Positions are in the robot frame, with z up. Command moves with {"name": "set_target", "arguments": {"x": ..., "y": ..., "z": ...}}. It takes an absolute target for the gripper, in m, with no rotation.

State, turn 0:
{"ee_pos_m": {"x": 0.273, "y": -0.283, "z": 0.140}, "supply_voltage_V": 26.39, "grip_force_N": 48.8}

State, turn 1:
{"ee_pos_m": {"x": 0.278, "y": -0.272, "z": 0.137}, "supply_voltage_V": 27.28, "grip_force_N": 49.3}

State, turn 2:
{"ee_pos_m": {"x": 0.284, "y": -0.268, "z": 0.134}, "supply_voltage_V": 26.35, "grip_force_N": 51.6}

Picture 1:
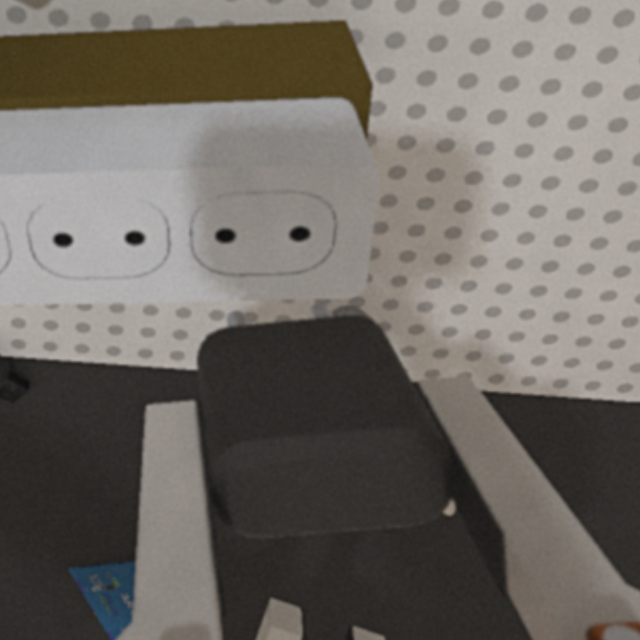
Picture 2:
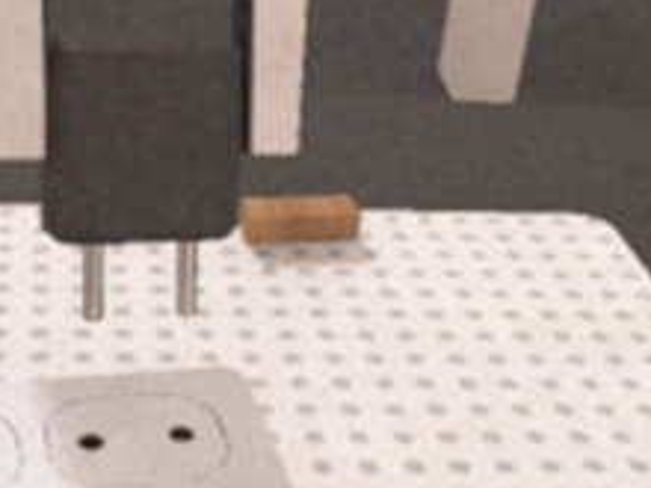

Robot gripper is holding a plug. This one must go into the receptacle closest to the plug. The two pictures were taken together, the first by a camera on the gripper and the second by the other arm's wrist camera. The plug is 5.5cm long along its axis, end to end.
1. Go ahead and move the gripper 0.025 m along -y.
{"name": "set_target", "arguments": {"x": 0.284, "y": -0.293, "z": 0.134}}

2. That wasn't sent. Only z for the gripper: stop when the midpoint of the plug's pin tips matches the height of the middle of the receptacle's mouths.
{"name": "set_target", "arguments": {"x": 0.284, "y": -0.268, "z": 0.107}}
